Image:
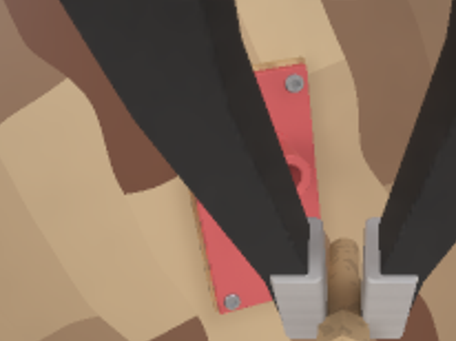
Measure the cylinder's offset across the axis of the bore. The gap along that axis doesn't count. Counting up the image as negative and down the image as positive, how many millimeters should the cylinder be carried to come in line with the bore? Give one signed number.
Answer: -4 mm

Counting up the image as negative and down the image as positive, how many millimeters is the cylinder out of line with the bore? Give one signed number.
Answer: +4 mm

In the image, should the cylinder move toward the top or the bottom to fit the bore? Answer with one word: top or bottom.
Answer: top

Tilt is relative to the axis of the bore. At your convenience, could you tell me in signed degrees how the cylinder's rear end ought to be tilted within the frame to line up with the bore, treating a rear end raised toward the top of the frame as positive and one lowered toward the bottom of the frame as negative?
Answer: +4°

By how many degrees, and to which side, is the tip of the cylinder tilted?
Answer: 21° to the right

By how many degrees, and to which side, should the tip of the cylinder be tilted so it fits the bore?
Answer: 21° to the left

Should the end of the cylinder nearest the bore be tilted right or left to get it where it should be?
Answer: left
